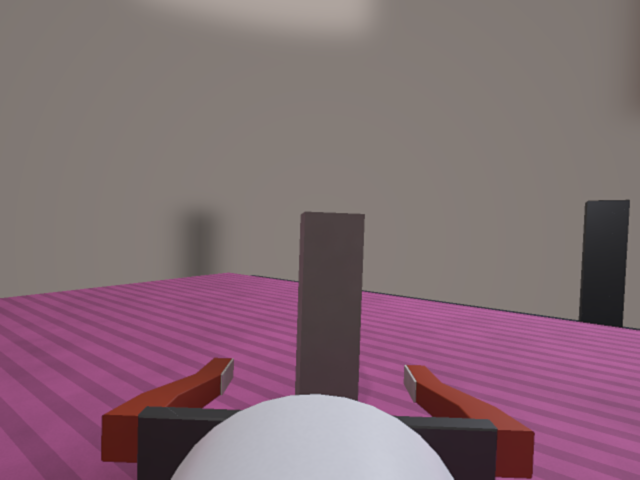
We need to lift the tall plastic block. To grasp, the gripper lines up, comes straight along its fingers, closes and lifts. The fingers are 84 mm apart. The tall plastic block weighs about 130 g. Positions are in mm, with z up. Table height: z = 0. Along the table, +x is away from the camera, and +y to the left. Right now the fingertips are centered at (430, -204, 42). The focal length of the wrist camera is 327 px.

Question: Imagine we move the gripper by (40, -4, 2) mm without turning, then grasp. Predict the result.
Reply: It's held firmly, and lifts cleanly.
